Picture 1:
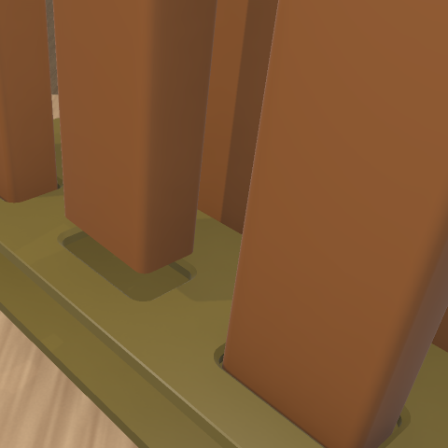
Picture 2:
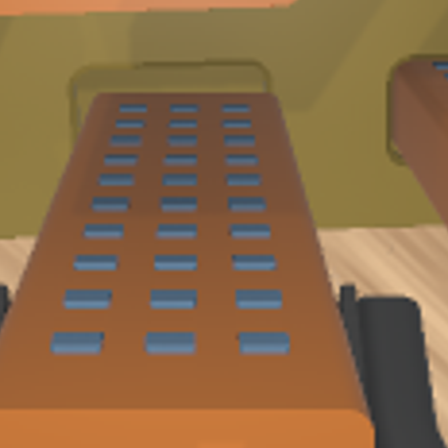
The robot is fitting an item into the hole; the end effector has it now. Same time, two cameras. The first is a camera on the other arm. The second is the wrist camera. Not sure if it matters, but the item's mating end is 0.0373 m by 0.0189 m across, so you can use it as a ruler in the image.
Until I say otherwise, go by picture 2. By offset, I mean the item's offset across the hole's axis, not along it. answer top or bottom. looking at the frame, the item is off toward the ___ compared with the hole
bottom
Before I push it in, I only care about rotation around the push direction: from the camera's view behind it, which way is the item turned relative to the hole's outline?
Clockwise
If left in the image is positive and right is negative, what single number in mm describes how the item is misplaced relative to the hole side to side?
-3.0 mm
